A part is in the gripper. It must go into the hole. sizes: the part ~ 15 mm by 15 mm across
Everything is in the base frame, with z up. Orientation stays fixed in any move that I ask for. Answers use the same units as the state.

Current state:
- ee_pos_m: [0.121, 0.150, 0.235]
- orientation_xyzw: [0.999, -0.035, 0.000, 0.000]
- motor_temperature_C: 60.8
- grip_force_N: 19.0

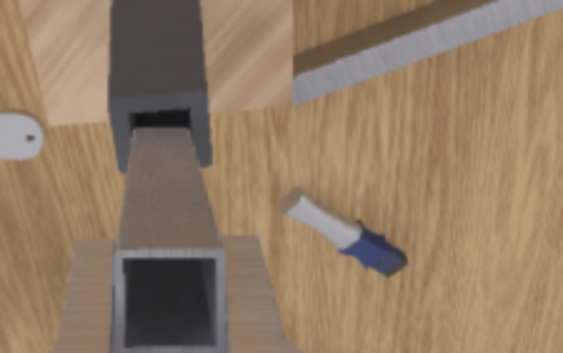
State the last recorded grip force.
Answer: 19.0 N
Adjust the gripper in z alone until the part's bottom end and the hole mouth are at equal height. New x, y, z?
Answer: [0.121, 0.150, 0.224]
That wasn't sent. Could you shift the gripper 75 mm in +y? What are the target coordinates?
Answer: [0.121, 0.225, 0.235]
